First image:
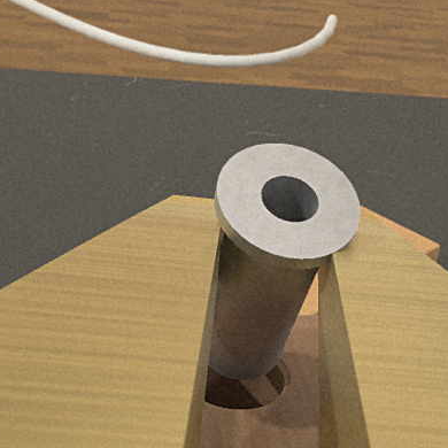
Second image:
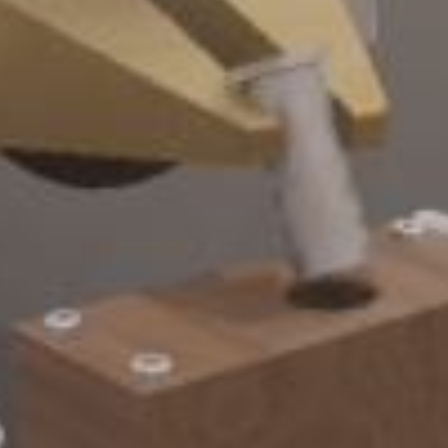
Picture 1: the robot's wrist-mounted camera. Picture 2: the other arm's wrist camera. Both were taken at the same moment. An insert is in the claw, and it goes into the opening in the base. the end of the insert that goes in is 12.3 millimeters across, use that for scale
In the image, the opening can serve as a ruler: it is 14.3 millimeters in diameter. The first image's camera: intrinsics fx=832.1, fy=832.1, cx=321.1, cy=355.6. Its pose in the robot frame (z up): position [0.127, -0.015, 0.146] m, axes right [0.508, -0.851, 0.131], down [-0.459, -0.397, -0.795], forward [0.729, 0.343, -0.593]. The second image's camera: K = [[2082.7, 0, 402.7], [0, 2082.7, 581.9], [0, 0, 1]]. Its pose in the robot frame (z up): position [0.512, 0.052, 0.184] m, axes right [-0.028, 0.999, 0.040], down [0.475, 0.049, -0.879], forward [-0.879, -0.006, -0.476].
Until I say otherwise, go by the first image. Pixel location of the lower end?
x=239, y=342
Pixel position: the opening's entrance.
x=236, y=373
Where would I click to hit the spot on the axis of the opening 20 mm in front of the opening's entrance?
x=247, y=255
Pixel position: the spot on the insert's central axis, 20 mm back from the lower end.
x=267, y=261
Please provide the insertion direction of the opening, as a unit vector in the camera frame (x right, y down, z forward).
[-0.13, 0.79, 0.59]
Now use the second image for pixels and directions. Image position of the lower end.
x=335, y=268
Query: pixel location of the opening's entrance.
x=328, y=292
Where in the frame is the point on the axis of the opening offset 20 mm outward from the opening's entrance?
x=332, y=165
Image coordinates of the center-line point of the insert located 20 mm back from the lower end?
x=298, y=139
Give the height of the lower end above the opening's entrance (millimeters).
4
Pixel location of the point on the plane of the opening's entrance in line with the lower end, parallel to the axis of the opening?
x=334, y=295
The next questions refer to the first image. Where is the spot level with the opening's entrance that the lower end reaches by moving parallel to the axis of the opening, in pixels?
x=237, y=366
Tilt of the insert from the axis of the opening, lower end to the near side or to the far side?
far side
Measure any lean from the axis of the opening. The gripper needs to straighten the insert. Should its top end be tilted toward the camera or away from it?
away
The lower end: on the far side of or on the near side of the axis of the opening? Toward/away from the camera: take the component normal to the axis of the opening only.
far side
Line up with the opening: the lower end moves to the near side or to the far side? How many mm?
2 mm to the near side
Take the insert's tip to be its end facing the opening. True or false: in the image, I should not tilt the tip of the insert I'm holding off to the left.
True
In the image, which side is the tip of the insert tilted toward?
Left
